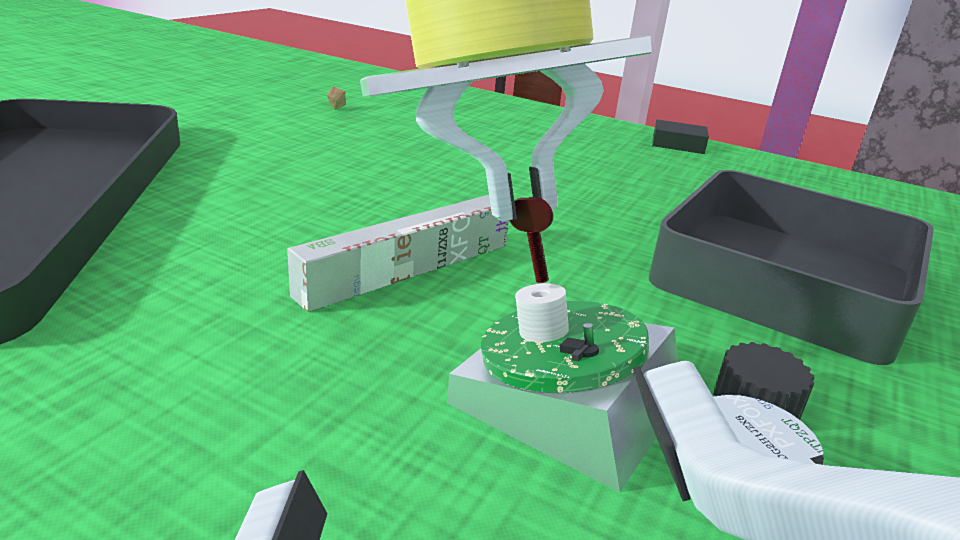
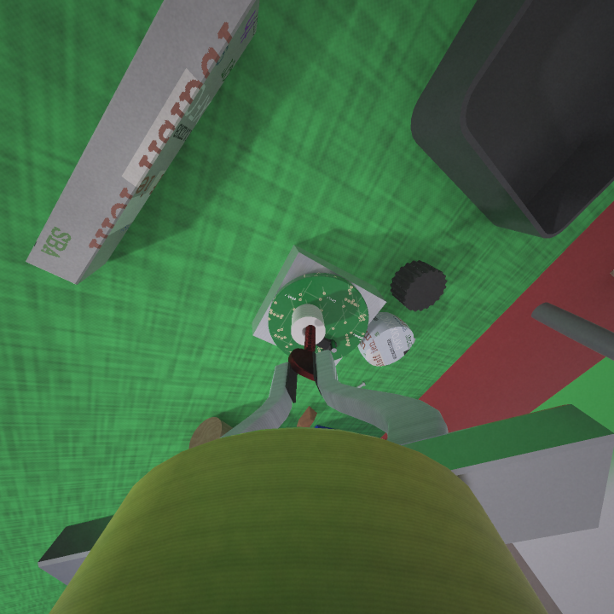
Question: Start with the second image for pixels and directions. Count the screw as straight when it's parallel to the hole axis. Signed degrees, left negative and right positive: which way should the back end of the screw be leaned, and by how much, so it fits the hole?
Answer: +5°
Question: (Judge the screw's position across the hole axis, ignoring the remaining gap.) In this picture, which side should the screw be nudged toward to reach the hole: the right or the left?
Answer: It should be nudged toward the left.
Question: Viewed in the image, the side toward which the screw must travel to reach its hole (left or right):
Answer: Left
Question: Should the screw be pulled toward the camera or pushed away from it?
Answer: pushed
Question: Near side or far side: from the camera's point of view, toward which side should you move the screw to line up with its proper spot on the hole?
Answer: Far side
